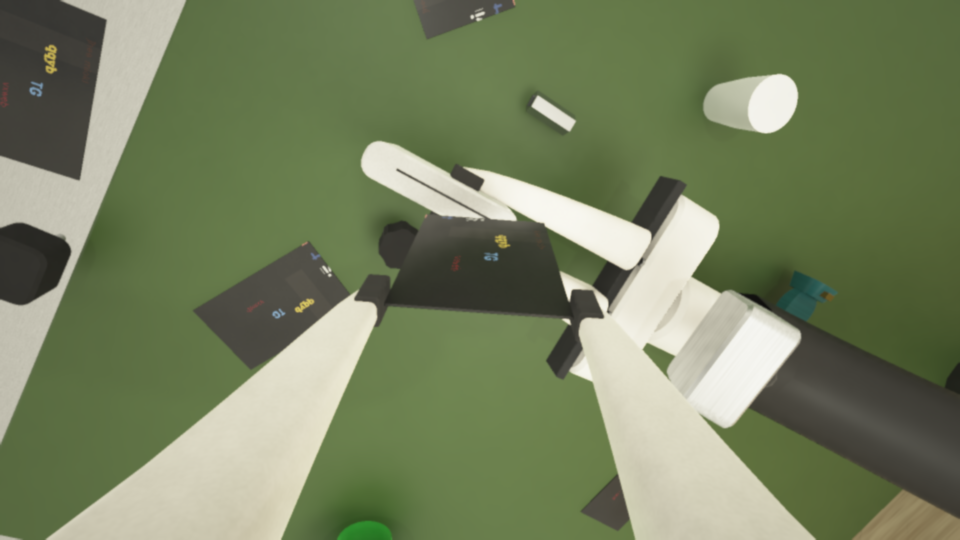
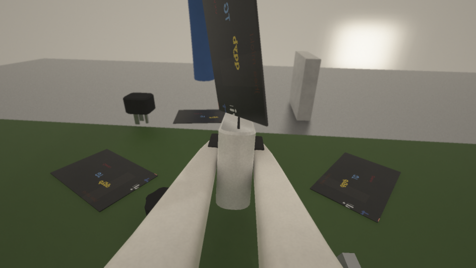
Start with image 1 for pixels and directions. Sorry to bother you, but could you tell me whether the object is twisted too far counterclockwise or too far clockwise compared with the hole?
Counterclockwise
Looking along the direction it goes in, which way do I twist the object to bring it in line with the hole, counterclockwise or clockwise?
Twist it 25° clockwise.
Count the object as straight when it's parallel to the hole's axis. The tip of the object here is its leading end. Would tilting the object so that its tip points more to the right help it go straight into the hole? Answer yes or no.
no
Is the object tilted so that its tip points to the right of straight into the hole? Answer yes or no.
yes
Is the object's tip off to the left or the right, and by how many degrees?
The right, 3°
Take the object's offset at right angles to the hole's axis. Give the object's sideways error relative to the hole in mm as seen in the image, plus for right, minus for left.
+16.2 mm
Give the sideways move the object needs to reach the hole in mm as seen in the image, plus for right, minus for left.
-16.2 mm
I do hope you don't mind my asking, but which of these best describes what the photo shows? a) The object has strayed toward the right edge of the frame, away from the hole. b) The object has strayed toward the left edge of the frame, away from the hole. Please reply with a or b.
a
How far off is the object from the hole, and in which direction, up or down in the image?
9.3 mm down
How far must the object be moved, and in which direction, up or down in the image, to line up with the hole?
9.3 mm up
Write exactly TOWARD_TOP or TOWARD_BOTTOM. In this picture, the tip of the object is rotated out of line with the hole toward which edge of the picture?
TOWARD_TOP
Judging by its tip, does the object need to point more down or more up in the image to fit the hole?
down
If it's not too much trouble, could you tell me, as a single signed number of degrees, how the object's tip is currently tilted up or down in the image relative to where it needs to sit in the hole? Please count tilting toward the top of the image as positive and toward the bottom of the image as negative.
+10°
